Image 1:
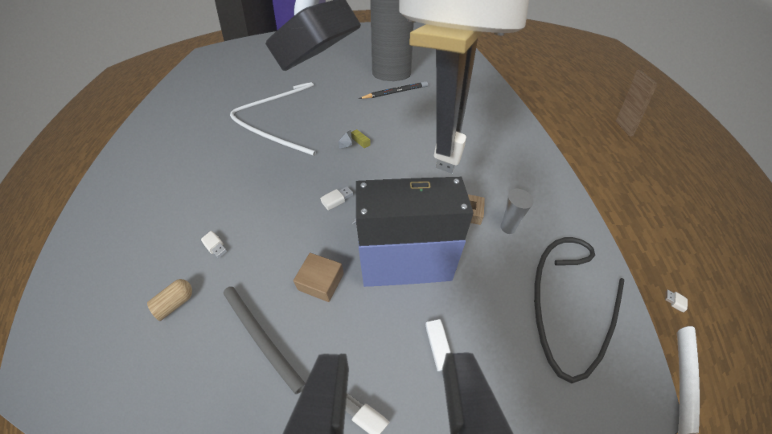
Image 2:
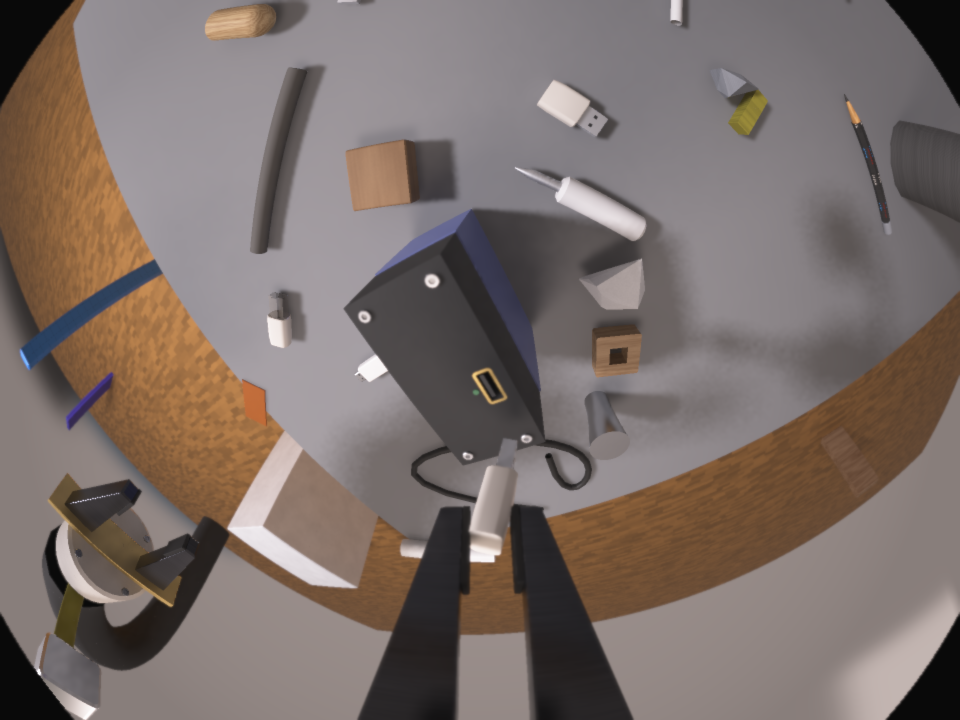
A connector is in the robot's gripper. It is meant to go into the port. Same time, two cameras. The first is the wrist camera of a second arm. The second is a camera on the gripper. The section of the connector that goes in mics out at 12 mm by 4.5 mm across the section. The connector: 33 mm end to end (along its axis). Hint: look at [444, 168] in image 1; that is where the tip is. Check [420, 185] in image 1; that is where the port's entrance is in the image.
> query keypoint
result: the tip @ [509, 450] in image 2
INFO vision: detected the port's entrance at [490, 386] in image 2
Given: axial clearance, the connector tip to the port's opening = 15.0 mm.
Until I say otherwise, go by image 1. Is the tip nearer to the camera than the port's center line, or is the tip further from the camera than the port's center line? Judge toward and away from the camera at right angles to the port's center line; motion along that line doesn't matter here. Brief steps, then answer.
Image 1: tip at [444, 168], port at [420, 185]
Image 2: tip at [509, 450], port at [490, 386]
Let g be the gap along the axis, d the offset away from image 1's camera, and s the offset to the right in image 1
s ≈ 15.2 mm
In image 1 it looks 13.1 mm out along the axis: 0.72 g + 0.69 d - 0.03 s = 13.1
In image 2 it looks 7.7 mm across the axis (right is positive): 0.97 d + 0.26 s = 7.7
Solving: g = 15.1 mm, d = 3.9 mm
=> Further

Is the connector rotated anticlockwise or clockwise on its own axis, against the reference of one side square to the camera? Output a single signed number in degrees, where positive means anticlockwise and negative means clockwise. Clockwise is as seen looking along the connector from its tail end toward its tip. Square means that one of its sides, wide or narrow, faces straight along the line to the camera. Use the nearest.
-7

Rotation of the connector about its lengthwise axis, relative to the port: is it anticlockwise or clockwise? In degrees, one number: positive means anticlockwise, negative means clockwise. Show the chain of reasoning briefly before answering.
Across its tip, its midline runs from [436, 165] to [452, 171]
Matched to the port, that would run from [435, 168] to [453, 168]
So it's rolled about 27° clockwise
=> -27

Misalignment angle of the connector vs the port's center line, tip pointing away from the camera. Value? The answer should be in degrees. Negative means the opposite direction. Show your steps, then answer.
If it were straight, the connector would be seen about 50° from end-on
It's seen about 39° from end-on
Its tail end leans 50 - 39 = 11° nearer to the camera, so its tip points further from the camera
=> 11

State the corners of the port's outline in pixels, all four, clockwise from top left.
[411, 183], [428, 182], [429, 187], [412, 187]

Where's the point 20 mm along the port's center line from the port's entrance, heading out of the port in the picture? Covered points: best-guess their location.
[422, 163]

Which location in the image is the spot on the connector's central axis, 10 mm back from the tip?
[446, 159]

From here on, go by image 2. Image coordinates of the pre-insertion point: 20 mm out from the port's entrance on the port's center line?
[487, 429]

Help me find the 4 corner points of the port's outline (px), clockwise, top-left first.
[475, 375], [488, 370], [504, 397], [491, 402]

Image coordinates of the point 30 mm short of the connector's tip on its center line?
[487, 534]

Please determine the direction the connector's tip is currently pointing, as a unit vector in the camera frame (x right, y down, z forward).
[0.25, -0.60, 0.76]

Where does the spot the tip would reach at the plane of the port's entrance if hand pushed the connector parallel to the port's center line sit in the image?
[509, 418]

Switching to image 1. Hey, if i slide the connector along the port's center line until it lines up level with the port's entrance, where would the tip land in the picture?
[441, 184]
